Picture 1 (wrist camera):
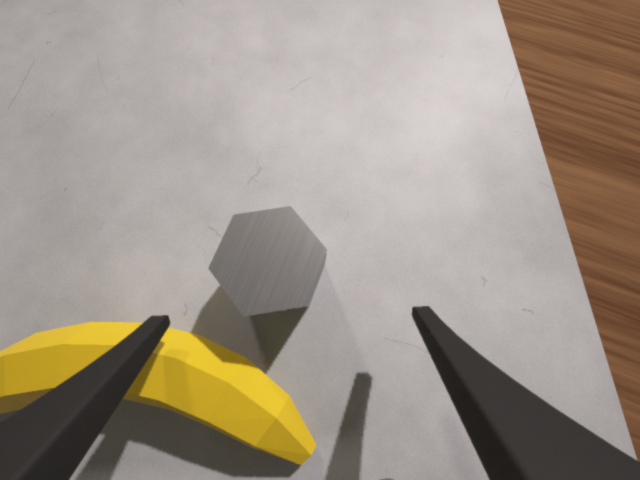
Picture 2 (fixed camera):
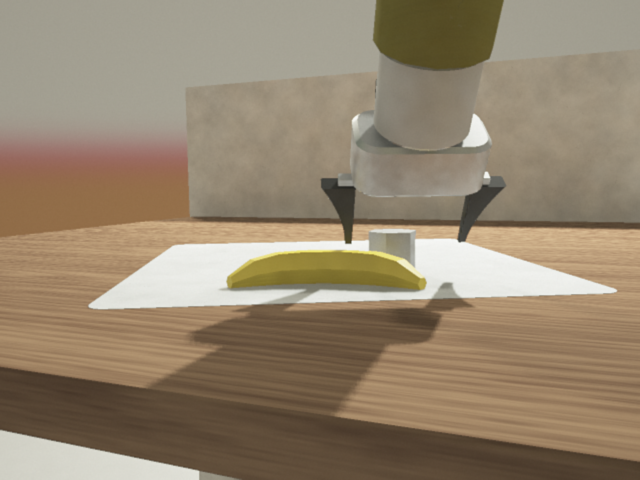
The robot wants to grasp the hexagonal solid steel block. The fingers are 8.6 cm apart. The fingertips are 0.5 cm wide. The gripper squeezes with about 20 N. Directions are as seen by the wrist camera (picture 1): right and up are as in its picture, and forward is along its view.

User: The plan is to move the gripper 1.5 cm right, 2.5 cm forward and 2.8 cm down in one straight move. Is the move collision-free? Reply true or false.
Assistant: false
